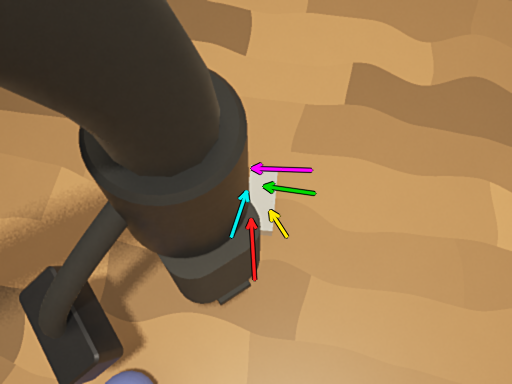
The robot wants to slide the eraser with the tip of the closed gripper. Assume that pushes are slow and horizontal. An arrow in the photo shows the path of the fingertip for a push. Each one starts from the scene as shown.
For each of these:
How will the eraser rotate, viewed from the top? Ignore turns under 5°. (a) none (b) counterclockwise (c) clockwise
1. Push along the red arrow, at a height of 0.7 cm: c
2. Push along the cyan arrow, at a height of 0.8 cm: a
